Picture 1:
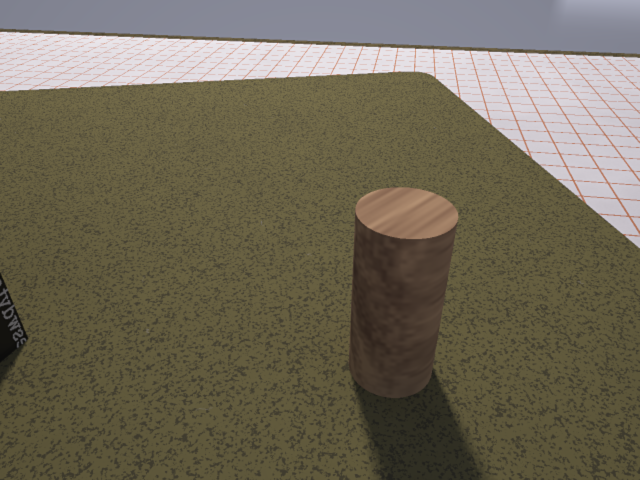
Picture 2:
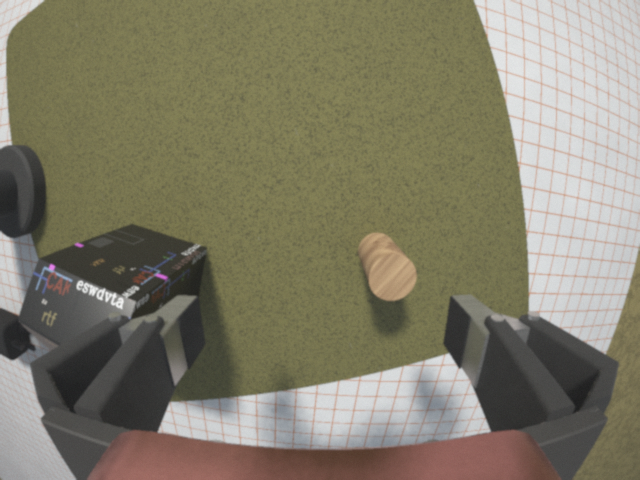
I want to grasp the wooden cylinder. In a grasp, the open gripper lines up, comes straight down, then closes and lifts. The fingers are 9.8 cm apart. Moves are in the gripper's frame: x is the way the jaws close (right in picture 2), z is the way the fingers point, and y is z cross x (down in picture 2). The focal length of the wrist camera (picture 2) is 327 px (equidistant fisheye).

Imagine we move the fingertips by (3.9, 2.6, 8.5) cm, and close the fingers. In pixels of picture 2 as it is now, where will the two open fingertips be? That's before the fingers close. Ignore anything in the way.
(309, 299) and (452, 296)

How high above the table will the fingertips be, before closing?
2.9 cm

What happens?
It slips out as the fingers close.

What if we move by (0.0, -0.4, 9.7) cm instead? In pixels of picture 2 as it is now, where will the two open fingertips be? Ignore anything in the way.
(251, 249) and (397, 249)

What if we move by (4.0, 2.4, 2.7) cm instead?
(304, 341) and (491, 332)

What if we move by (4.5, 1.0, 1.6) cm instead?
(314, 327) and (514, 317)

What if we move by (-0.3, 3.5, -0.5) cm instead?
(205, 395) and (430, 396)
